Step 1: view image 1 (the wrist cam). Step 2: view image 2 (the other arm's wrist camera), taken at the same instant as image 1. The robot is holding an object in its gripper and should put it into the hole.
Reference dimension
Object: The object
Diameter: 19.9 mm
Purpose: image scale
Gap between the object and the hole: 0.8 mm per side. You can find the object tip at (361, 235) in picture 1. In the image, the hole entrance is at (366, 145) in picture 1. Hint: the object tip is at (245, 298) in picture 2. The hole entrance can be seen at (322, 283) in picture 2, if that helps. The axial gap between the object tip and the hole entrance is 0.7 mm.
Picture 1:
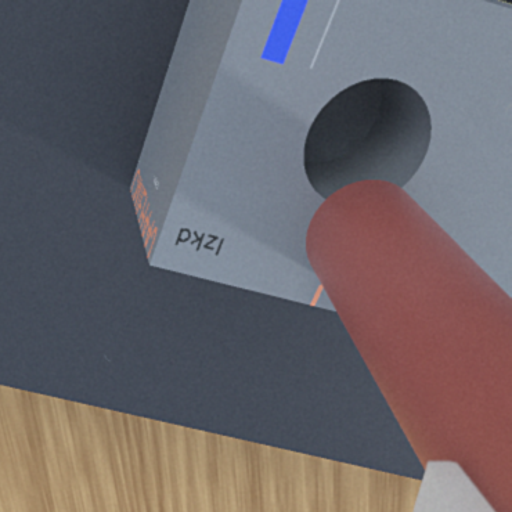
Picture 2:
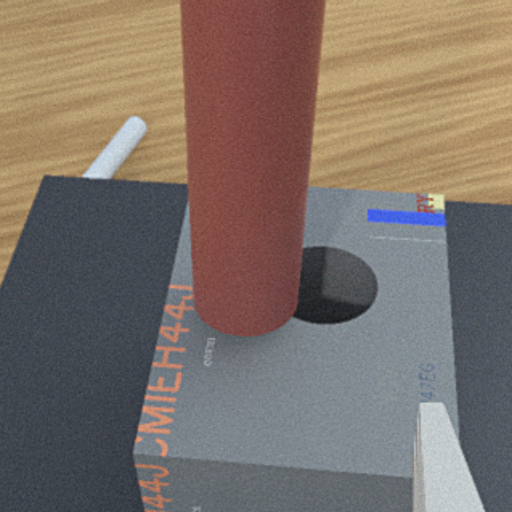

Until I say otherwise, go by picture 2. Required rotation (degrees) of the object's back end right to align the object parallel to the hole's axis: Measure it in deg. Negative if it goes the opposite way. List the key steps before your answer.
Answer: Tip at (245, 298)
50 mm back along its center line: (252, 33)
If it were straight, that would be at (246, 42)
The difference has a component of 4.7 px right
At about 7.13 px/mm, that's 4.7 / 7.13 = 0.7 mm
Its back end leans asin(0.7 / 50) = 1° that way, so its tip points left
Answer: -1
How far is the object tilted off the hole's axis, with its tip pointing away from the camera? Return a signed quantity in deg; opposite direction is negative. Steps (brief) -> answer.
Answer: Tip at (245, 298)
50 mm back along its center line: (252, 33)
If it were straight, that would be at (246, 42)
The difference has a component of 9.9 px farther from the camera
At about 3.84 px/mm, that's 9.9 / 3.84 = 2.6 mm
Its back end leans asin(2.6 / 50) = 3° that way, so its tip points closer to the camera
Answer: -3
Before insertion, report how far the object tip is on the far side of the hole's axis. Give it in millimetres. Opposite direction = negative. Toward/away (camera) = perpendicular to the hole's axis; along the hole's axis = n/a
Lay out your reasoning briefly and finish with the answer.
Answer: Picture 2: tip at (245, 298), hole at (322, 283)
Picture 1: tip at (361, 235), hole at (366, 145)
Let g be the gap along the axis, d the offset away from picture 2's camera, and s the offset to the right in picture 2
s ≈ -14.8 mm
In picture 2 it looks -4.2 mm out along the axis: 0.72 g + 0.69 d + 0.05 s = -4.2
In picture 1 it looks 10.7 mm out along the axis: 0.4 g - 0.83 d - 0.38 s = 10.7
Solving: g = 0.7 mm, d = -5.8 mm
Answer: -5.8
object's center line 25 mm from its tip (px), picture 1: (400, 287)
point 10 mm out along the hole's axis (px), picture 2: (327, 244)
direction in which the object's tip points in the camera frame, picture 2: [-0.01, 0.61, 0.79]
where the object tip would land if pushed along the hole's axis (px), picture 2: (245, 301)
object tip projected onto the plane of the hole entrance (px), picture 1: (360, 233)
